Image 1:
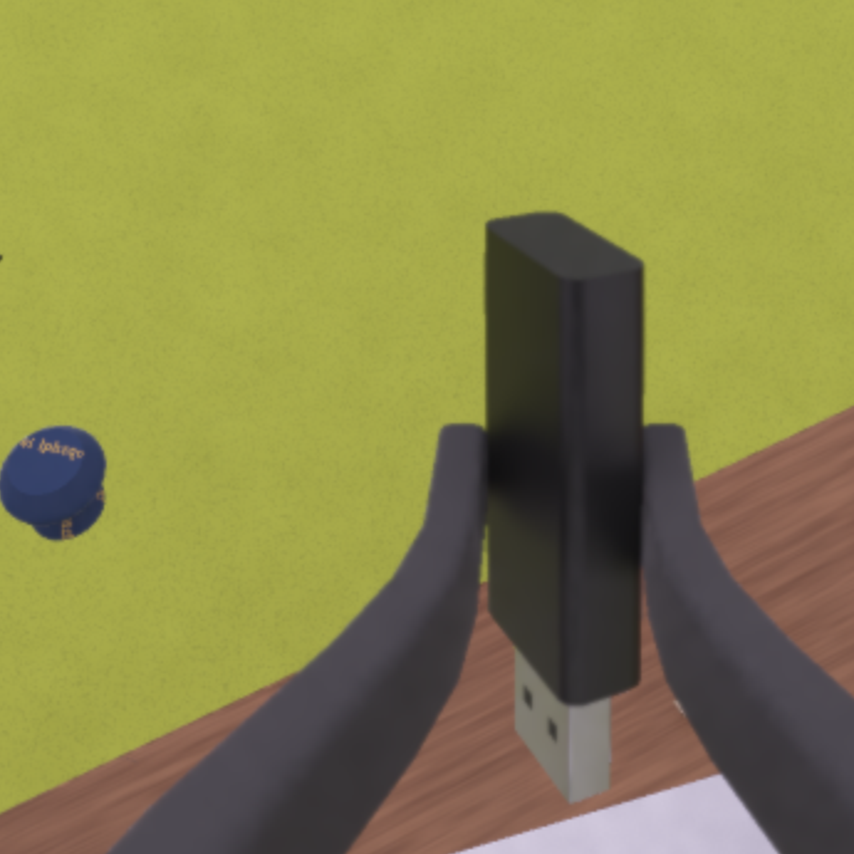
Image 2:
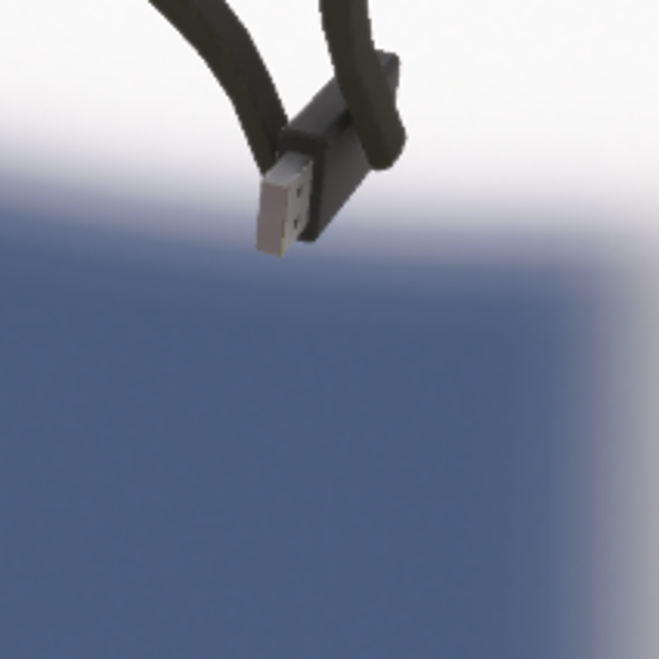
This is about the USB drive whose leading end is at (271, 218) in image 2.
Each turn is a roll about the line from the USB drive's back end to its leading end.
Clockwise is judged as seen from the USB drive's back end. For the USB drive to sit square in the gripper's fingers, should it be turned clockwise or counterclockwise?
clockwise
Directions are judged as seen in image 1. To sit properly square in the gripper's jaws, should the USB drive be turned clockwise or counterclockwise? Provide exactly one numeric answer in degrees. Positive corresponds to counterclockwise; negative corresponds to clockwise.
-27
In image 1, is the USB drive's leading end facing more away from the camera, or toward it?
away
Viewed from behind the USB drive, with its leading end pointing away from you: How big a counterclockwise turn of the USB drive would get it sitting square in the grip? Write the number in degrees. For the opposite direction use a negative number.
-27
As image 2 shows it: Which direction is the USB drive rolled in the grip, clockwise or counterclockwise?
clockwise
